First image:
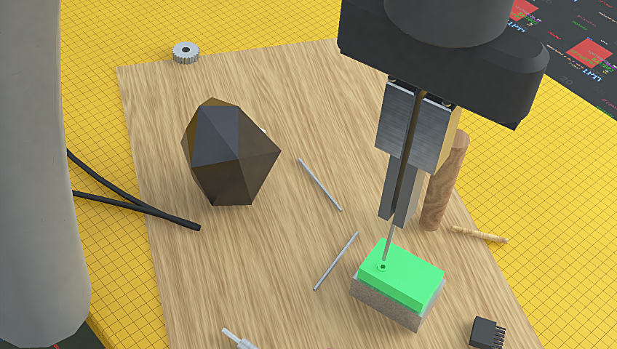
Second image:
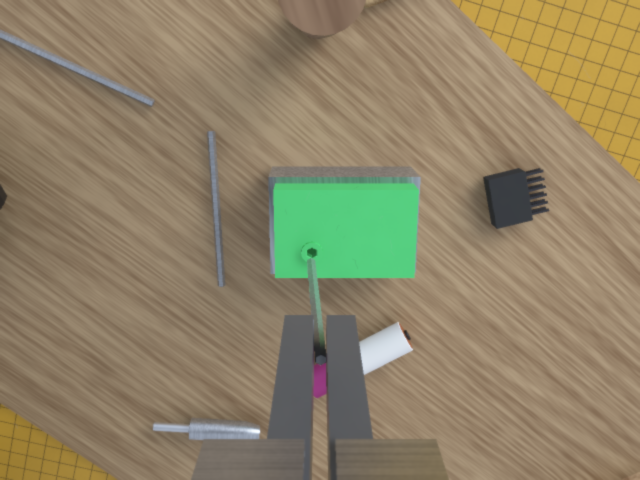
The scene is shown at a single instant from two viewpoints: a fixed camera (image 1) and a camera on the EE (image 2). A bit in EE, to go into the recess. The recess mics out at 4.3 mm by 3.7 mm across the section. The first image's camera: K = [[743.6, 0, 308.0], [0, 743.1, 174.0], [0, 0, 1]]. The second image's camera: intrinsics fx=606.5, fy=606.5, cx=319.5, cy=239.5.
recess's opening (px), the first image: (382, 266)
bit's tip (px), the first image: (383, 259)
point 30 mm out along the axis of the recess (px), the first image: (388, 242)
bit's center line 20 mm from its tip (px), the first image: (387, 244)
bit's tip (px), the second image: (311, 261)
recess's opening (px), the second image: (311, 253)
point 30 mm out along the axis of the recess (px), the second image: (312, 280)
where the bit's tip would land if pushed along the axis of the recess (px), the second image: (310, 254)
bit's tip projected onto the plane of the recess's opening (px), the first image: (382, 266)
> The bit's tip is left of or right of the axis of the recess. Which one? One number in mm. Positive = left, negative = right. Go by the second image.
0.4
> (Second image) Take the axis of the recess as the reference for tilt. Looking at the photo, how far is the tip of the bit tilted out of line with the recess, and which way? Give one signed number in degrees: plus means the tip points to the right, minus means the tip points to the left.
-2°
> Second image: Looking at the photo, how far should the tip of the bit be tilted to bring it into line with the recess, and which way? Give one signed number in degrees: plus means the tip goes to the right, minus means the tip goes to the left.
2°
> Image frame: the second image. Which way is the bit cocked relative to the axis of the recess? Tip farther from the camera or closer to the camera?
closer
